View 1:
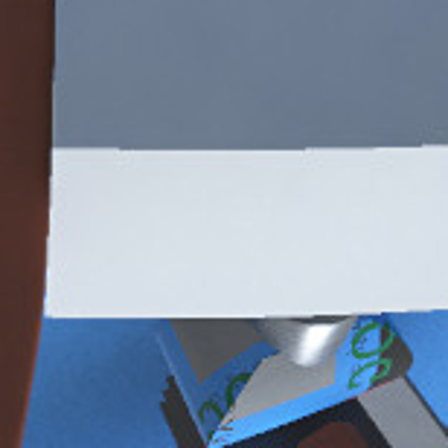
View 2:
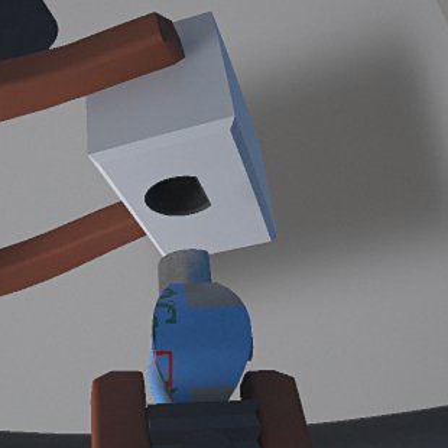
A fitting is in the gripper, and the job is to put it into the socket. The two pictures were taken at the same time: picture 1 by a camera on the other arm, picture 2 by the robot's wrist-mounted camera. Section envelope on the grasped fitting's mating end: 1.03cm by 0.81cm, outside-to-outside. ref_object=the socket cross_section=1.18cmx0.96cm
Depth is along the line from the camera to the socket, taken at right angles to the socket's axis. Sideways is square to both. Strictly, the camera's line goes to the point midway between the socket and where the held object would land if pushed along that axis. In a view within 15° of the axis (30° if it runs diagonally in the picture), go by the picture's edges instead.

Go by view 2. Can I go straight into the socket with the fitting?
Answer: No. Turn the fitting 20° counterclockwise, as seen from its back end. Then slide it straight in.
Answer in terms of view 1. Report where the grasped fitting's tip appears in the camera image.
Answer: (315, 279)
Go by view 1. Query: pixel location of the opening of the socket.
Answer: (342, 209)
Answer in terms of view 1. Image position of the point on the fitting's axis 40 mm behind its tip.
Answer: (246, 435)
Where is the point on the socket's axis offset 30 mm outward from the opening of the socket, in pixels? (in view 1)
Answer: (282, 354)
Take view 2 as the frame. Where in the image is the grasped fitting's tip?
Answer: (188, 262)
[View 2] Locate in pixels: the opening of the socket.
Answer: (181, 197)
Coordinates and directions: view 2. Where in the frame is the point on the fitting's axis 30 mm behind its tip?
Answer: (199, 444)
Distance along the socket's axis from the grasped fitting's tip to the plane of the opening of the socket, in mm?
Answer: 13 mm
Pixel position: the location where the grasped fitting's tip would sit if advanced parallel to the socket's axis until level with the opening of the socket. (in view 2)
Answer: (181, 196)
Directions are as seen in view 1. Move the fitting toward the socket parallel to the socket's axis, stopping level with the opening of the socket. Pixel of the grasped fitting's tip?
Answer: (343, 209)
